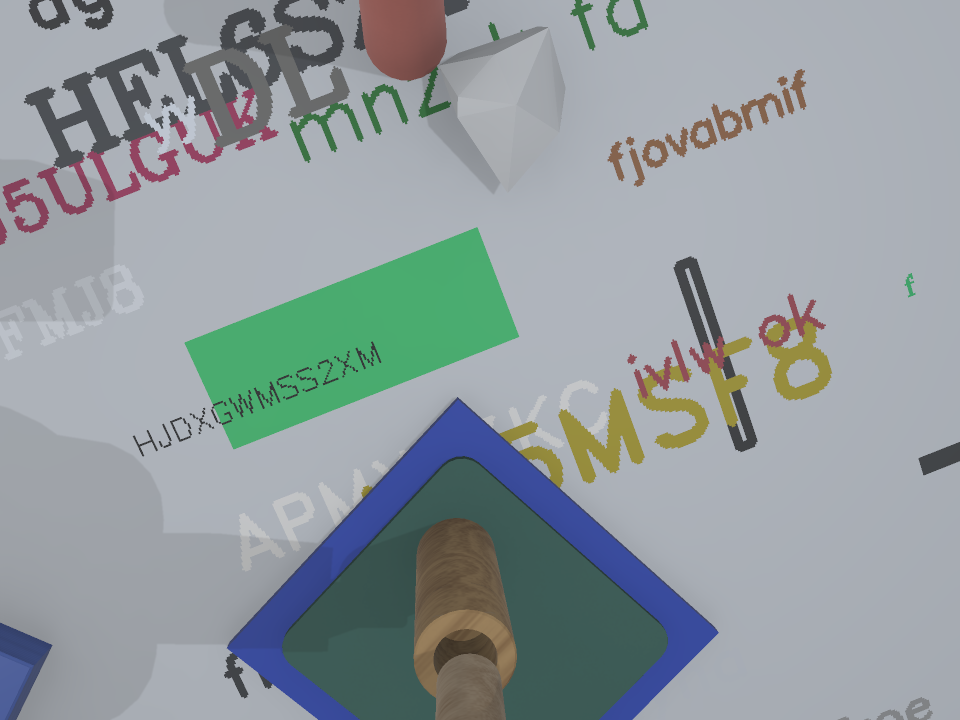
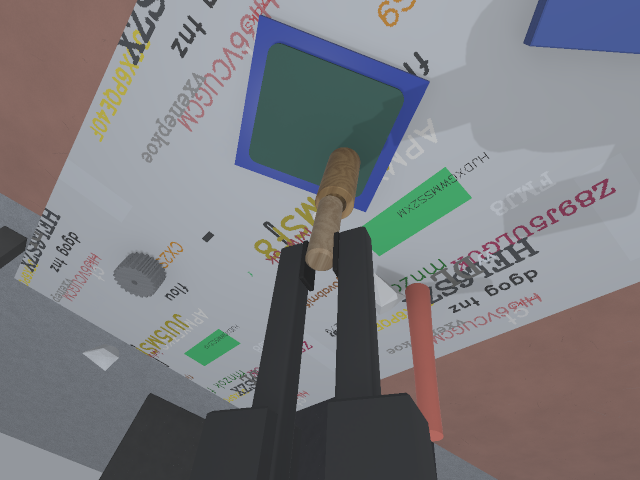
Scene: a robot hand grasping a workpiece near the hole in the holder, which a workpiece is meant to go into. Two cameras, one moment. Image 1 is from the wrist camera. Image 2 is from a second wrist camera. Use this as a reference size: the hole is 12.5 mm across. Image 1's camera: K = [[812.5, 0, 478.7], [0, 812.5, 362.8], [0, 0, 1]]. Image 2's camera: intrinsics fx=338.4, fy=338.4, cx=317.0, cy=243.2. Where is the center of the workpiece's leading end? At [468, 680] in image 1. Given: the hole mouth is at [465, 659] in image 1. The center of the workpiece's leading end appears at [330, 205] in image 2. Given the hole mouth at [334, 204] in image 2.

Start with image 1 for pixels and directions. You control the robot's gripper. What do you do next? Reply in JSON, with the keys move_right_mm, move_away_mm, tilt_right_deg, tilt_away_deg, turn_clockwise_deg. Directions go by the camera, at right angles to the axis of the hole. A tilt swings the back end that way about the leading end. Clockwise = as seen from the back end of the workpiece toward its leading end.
{"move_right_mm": -0.2, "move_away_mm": -2.1, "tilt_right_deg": 1, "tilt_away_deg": 1, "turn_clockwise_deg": 0}
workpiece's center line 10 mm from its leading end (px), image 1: [470, 710]
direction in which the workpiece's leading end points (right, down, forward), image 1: [-0.04, -0.14, 0.99]
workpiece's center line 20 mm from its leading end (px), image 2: [326, 227]
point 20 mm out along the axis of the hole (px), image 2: [328, 225]
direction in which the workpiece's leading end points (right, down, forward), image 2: [0.13, -0.61, 0.78]
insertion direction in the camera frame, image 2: [0.16, -0.60, 0.78]
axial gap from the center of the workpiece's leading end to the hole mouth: 4.1 mm
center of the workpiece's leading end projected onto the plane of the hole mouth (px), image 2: [331, 200]
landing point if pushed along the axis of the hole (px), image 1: [467, 669]

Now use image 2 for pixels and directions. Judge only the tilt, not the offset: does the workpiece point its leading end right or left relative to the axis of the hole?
left

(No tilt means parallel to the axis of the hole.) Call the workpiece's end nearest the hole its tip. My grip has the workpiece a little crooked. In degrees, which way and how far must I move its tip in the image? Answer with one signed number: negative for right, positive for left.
-2°
